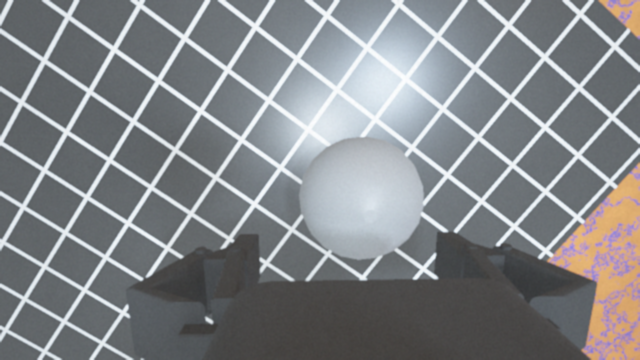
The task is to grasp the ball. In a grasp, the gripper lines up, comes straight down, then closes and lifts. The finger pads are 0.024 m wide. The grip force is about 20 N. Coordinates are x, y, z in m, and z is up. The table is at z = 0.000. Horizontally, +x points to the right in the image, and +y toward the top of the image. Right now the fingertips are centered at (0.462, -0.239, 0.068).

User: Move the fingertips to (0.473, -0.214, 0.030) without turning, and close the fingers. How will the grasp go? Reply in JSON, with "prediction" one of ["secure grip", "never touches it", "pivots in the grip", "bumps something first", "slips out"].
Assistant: {"prediction": "secure grip"}

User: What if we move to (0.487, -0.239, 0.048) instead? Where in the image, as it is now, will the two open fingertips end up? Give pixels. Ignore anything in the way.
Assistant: (310, 240) and (467, 238)

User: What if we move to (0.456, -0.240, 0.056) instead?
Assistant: (253, 246) and (417, 244)

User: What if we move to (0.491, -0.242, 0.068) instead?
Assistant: (317, 259) and (491, 257)
